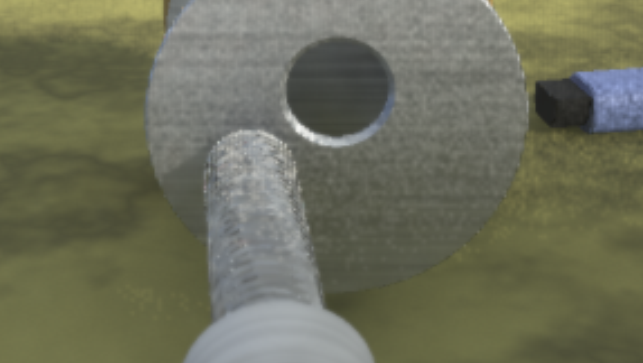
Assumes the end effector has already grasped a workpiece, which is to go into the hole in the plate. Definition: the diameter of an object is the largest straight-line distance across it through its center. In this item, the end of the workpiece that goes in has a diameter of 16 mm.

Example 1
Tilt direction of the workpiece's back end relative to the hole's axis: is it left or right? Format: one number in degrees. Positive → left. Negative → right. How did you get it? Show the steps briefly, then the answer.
Tip at (249, 170)
50 mm back along its center line: (268, 318)
If it were straight, that would be at (241, 318)
The difference has a component of 27.6 px right
At about 7.34 px/mm, that's 27.6 / 7.34 = 3.8 mm
Its back end leans asin(3.8 / 50) = 4° that way, so its tip points left
=> -4
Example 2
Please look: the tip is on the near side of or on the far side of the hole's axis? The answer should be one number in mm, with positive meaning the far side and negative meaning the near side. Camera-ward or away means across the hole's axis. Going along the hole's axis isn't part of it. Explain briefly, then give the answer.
Tip at (249, 170), hole at (337, 92)
Gap along the axis ≈ 1.6 mm
Pushed straight in, it lands at (249, 166)
Its miss has a component of 72.4 px to the far side
Scale that way ≈ 5.48 px/mm
Offset = 72.4 / 5.48 = 13.2 mm
=> +13.2
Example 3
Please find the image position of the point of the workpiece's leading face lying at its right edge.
(291, 168)
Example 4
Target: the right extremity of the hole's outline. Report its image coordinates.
(389, 91)
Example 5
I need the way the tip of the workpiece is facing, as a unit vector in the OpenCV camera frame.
[-0.08, -0.42, 0.90]
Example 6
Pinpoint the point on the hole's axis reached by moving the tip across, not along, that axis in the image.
(337, 96)
